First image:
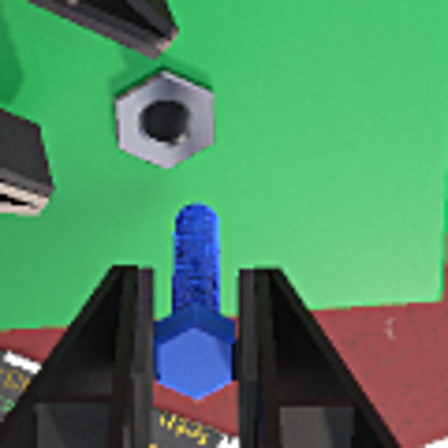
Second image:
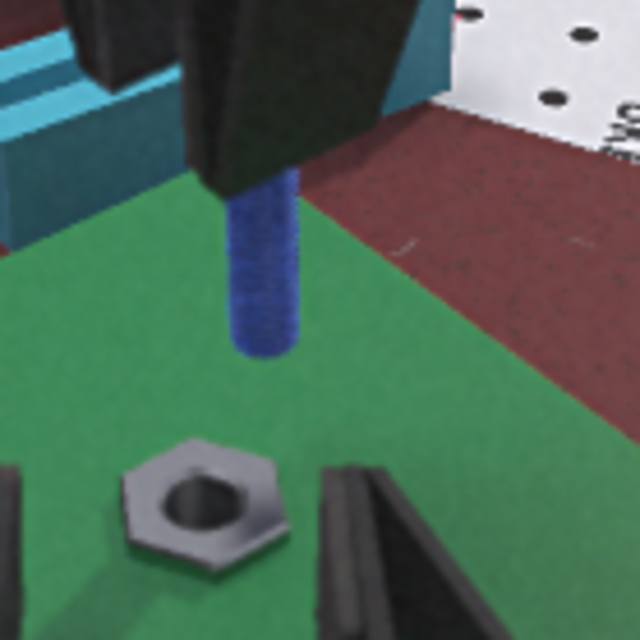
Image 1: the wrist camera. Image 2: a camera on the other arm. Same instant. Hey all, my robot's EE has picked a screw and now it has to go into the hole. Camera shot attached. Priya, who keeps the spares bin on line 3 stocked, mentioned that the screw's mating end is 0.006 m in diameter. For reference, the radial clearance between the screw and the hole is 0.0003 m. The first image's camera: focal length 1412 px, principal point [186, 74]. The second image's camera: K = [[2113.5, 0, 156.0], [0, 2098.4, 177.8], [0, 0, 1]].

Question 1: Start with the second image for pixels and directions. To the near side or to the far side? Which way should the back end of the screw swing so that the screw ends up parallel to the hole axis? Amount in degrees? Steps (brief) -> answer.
If it were straight, the screw would be seen about 49° from end-on
It's seen about 43° from end-on
Its back end leans 49 - 43 = 6° to the near side, so its tip points to the far side
Answer: far side, 6°
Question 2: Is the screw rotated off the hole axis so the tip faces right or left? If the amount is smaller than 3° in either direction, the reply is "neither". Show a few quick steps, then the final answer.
Tip at [264, 336]
10 mm back along its center line: [262, 252]
If it were straight, that would be at [264, 243]
The difference has a component of 1.8 px left
At about 12.35 px/mm, that's 1.8 / 12.35 = 0.1 mm
Its back end leans asin(0.1 / 10) = 1° that way, so its tip points right
Answer: neither
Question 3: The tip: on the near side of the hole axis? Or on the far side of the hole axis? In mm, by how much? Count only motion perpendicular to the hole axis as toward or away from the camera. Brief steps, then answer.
The second image: tip at [264, 336], hole at [203, 498]
The first image: tip at [196, 221], hole at [165, 123]
Let g be the gap along the axis, d the offset away from the second image's camera, and s the offset to the right in the second image
s ≈ 5.4 mm
In the second image it looks 13.4 mm out along the axis: 0.7 g + 0.71 d - 0.02 s = 13.4
In the first image it looks 2.8 mm across the axis (right is positive): 0.76 d - 0.65 s = 2.8
Solving: g = 10.9 mm, d = 8.3 mm
Answer: far side, 8.3 mm
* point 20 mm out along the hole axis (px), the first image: [173, 201]
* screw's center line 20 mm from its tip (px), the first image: [195, 302]
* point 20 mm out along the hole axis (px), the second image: [197, 318]
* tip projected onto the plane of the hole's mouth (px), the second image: [265, 430]
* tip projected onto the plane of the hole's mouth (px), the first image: [191, 179]
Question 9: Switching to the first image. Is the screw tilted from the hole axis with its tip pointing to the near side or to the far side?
far side
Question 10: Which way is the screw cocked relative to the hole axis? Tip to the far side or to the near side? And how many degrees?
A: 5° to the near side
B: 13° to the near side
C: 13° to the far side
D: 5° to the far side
D
